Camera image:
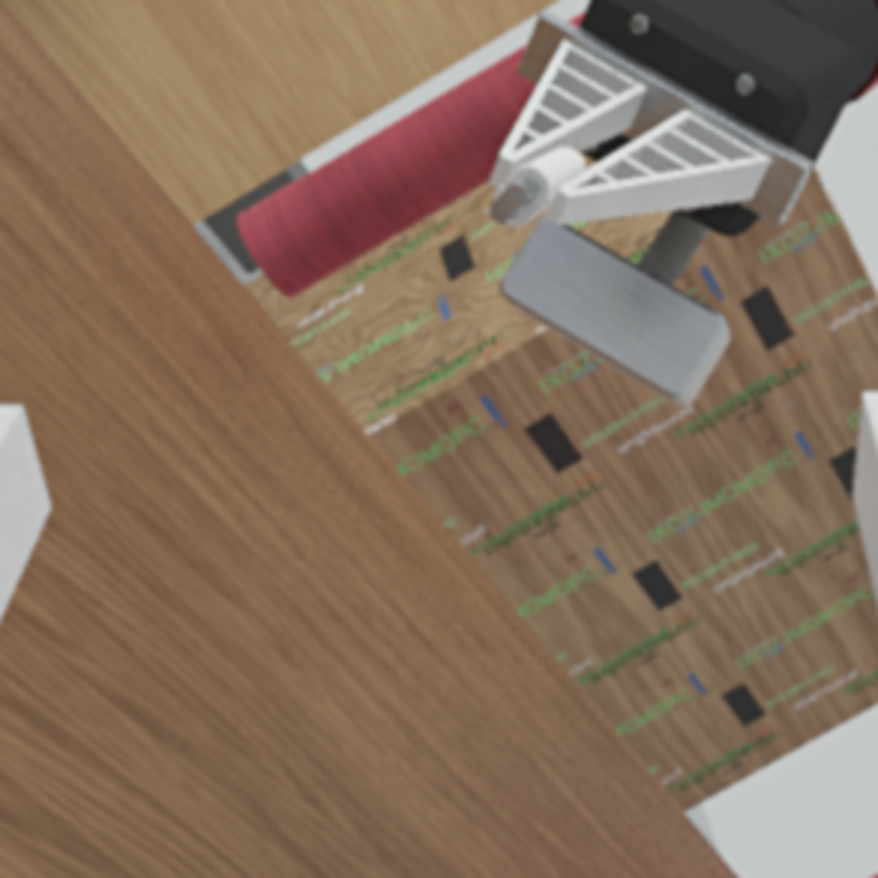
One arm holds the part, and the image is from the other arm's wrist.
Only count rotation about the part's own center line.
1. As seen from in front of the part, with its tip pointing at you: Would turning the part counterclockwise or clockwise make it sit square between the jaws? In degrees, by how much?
counterclockwise, 18°
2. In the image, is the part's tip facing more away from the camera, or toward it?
toward
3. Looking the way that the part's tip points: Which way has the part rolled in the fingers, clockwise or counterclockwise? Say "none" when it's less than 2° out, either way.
counterclockwise
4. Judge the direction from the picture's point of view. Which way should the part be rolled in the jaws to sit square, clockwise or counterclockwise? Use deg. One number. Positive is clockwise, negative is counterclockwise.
-18
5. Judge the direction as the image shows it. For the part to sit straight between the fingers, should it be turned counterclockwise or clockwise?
counterclockwise
